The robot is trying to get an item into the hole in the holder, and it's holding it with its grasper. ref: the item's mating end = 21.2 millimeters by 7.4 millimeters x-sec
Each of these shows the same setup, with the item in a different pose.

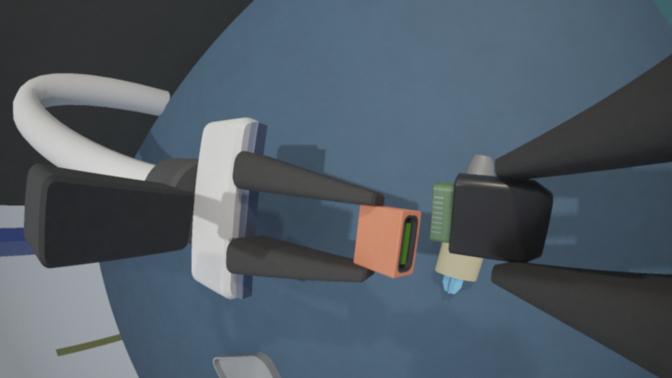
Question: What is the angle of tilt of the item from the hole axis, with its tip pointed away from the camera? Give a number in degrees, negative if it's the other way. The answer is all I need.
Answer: -21
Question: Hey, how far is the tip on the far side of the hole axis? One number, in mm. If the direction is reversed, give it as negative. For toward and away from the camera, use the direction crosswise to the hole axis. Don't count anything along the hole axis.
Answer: -6.6
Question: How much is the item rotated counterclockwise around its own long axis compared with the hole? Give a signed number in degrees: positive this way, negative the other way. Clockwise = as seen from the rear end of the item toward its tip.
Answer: 18

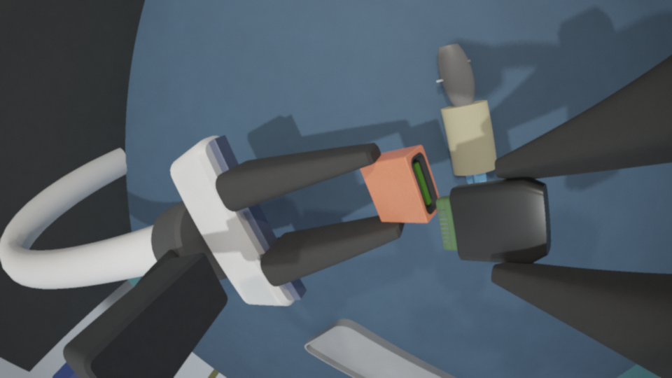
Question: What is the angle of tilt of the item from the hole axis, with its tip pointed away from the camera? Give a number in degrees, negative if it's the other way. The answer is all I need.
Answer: 3
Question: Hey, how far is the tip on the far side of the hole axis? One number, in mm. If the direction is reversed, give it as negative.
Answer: 8.1
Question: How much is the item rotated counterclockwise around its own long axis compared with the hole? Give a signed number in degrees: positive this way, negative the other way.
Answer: -14

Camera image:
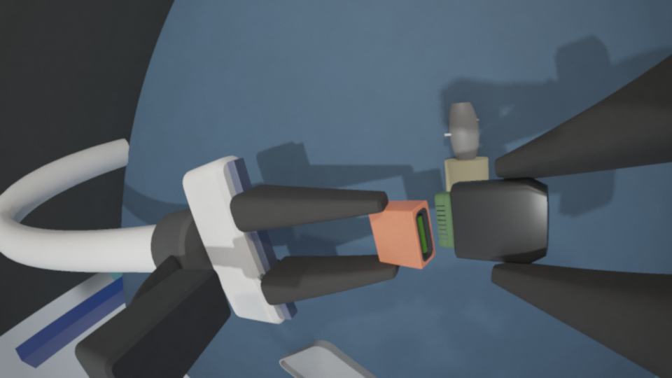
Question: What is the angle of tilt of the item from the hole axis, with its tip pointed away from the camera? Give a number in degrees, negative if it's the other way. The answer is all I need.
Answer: 0
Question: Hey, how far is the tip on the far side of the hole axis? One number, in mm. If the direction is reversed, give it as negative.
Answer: -7.4
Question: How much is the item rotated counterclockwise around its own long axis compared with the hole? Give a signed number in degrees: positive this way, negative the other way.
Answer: -7
